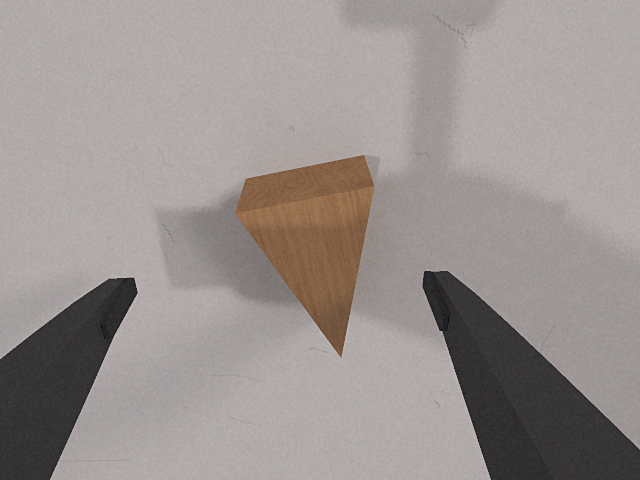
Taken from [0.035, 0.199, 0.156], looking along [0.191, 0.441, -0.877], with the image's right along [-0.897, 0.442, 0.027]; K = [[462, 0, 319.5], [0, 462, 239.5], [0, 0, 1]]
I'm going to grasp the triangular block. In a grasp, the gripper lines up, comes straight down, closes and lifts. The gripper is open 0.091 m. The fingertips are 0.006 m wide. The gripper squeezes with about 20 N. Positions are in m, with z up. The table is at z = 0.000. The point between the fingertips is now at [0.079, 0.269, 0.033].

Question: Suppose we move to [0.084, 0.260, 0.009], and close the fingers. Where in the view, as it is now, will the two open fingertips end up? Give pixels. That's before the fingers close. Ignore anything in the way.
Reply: [132, 234] and [387, 229]

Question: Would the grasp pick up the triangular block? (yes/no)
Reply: yes

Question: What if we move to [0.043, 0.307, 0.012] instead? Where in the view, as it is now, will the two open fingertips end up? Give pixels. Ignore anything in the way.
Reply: [295, 290] and [533, 285]
